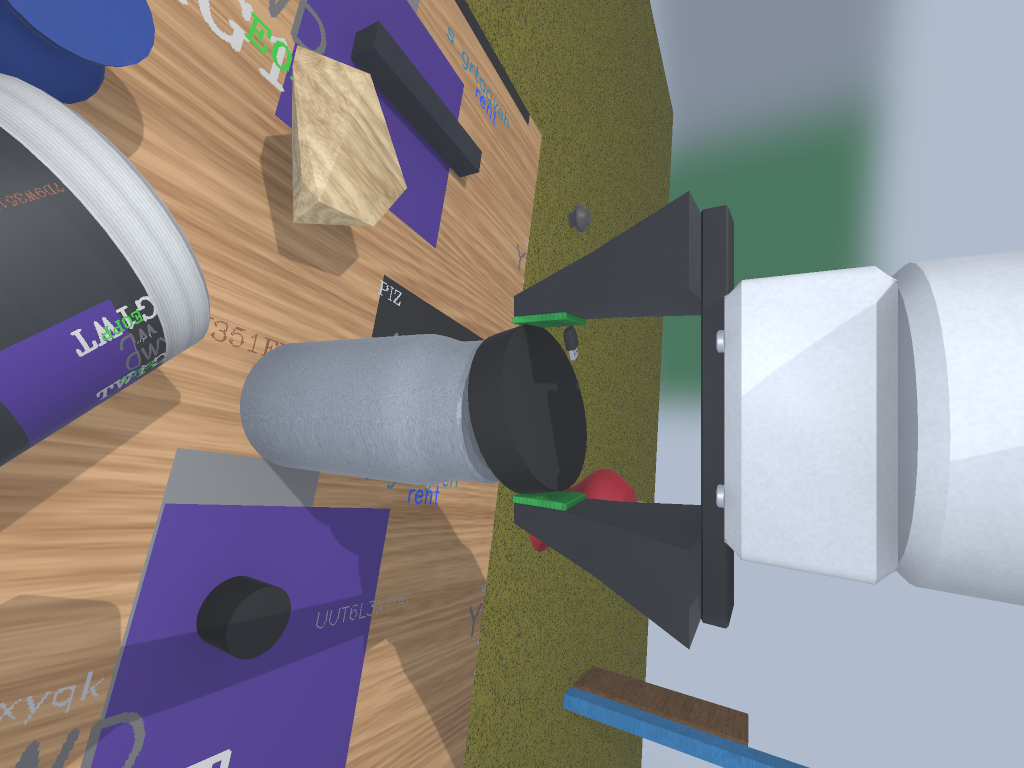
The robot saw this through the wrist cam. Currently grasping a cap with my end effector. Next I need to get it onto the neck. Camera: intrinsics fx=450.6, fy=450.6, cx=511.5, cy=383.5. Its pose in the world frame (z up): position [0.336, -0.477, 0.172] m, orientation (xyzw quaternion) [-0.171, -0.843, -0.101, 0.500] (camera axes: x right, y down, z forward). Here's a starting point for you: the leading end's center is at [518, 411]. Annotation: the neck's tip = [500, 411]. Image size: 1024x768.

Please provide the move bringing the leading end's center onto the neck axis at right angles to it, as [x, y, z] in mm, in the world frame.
[-0.6, 0.3, 0.0]
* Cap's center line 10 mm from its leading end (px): [545, 406]
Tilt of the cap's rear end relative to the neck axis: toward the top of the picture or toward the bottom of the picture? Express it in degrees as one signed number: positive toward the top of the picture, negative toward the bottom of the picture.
12
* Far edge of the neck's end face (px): [531, 412]
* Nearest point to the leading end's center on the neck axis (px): [519, 411]
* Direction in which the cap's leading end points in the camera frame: [-0.83, 0.21, 0.51]
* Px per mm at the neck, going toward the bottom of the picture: 3.1
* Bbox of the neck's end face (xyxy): [461, 342, 531, 480]
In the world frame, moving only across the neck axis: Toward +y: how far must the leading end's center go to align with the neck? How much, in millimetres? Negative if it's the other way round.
0.3
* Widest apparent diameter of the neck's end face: 138 px
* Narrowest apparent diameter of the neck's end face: 69 px
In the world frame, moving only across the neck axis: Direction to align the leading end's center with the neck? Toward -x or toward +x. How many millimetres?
0.6 mm -x
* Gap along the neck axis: 6.7 mm
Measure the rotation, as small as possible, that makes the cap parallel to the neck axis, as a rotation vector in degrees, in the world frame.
[-13, 2, 0]
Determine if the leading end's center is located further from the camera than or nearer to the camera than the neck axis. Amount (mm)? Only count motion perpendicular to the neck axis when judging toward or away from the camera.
0.7 mm nearer
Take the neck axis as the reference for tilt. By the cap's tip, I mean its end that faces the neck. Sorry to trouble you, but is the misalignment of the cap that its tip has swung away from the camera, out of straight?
Yes
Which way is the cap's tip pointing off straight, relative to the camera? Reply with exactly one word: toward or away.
away
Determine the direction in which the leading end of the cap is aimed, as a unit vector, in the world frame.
[0.03, 0.22, -0.98]
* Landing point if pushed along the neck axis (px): [499, 411]
